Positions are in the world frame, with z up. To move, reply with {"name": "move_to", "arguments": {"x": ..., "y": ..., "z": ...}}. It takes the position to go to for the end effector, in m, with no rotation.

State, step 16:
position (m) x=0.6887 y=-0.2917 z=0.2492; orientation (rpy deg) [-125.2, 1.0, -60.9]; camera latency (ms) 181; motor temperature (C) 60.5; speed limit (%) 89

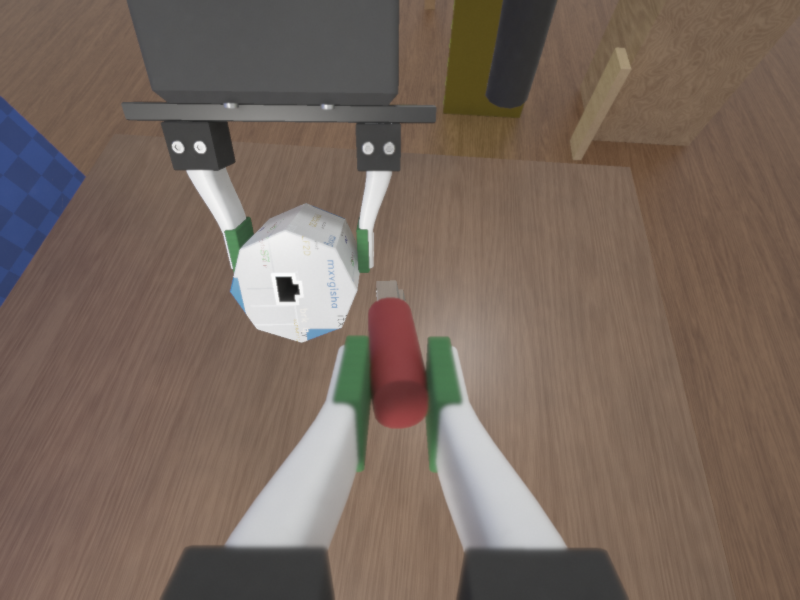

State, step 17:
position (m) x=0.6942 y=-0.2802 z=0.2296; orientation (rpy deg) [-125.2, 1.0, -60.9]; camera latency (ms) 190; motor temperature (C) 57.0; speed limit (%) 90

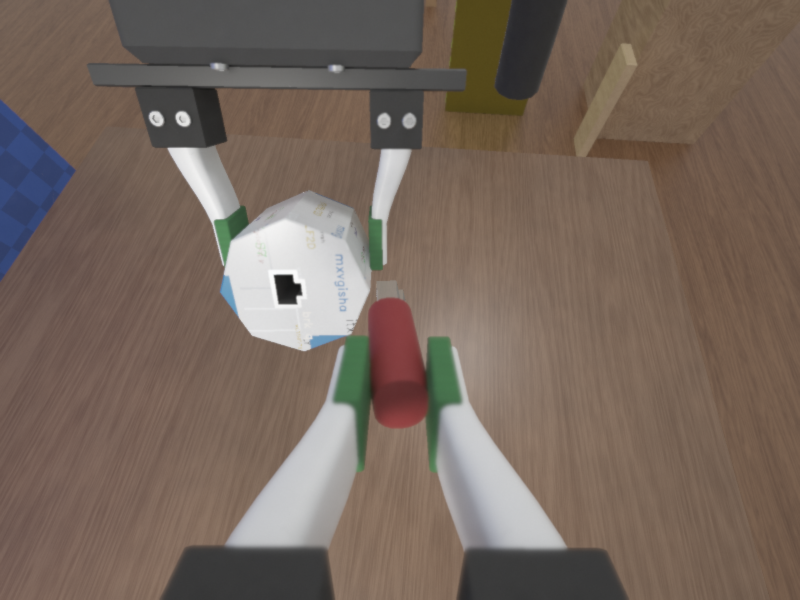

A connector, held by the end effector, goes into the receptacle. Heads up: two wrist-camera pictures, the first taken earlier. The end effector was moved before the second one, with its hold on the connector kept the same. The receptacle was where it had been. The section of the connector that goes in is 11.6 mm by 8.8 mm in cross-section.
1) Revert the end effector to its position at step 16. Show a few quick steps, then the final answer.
Now at x=0.6942 y=-0.2802 z=0.2296
Move by x=-0.0055 y=-0.0115 z=0.0196
x: 0.6942 - 0.0055 = 0.6887
y: -0.2802 - 0.0115 = -0.2917
z: 0.2296 + 0.0196 = 0.2492
Answer: {"name": "move_to", "arguments": {"x": 0.6887, "y": -0.2917, "z": 0.2492}}
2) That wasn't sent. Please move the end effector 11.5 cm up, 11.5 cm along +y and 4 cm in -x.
{"name": "move_to", "arguments": {"x": 0.6542, "y": -0.1652, "z": 0.3446}}
